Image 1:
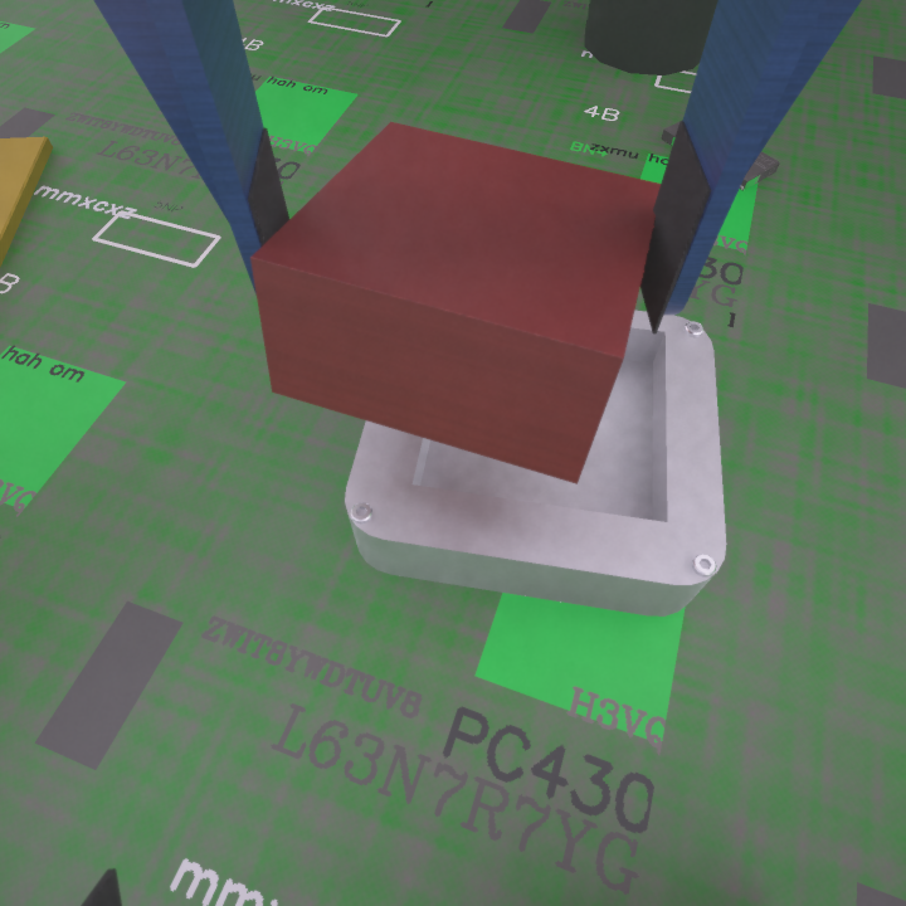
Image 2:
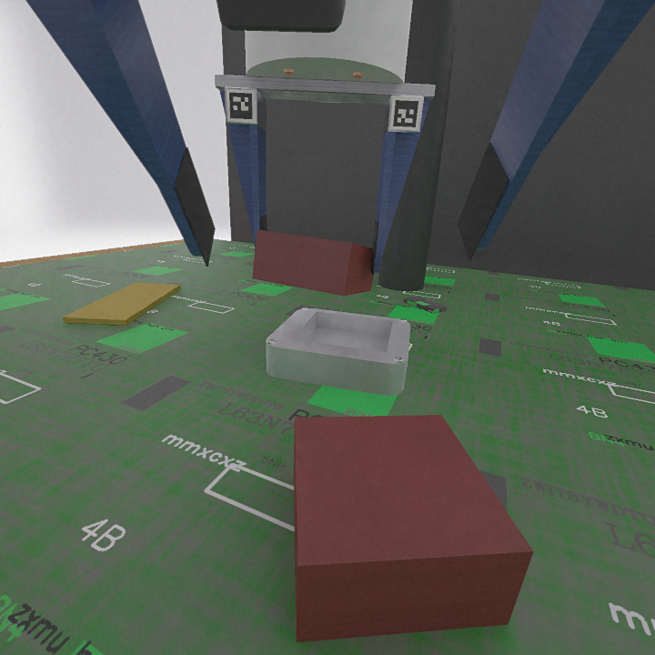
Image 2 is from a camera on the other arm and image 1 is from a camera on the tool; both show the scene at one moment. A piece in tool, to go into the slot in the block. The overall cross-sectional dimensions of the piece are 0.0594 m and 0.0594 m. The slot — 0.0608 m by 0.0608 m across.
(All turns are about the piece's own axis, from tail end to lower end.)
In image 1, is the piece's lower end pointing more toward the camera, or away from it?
away
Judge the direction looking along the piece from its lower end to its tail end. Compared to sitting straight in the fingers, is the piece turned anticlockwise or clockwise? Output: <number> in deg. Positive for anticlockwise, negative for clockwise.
+20
